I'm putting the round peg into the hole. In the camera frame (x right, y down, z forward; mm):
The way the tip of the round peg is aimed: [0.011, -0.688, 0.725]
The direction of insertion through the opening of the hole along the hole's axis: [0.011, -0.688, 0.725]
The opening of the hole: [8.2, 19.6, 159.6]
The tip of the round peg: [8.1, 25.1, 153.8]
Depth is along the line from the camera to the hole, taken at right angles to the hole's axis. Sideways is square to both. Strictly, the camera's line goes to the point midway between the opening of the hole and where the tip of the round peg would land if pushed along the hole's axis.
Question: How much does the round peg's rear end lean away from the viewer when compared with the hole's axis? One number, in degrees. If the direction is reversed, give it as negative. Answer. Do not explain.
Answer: 0
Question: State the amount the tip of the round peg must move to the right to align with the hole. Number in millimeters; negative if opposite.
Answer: 0.0
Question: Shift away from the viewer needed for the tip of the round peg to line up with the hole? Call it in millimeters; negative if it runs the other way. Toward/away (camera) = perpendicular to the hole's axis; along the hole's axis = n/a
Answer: 0.0
